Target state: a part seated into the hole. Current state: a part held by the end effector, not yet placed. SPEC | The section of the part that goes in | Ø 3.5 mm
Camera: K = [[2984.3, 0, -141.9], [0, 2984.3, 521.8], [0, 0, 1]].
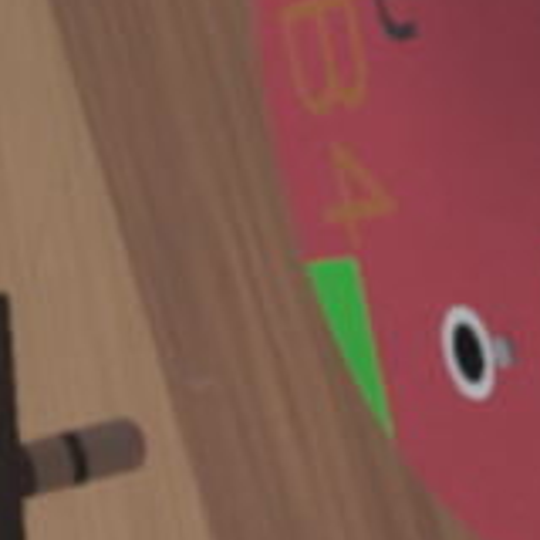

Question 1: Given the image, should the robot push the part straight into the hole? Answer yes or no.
Yes. It's lined up and straight, so push it straight in.
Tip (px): (138, 441)
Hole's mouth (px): (469, 352)
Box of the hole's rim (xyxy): [452, 321, 486, 384]
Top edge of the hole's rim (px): (460, 321)
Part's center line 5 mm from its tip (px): (65, 460)
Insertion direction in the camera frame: [0.93, -0.24, 0.27]
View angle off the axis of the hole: 62.3 deg
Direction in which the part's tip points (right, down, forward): [0.93, -0.24, 0.27]
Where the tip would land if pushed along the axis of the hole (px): (473, 354)
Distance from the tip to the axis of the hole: 0.5 mm
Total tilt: 0.0 deg
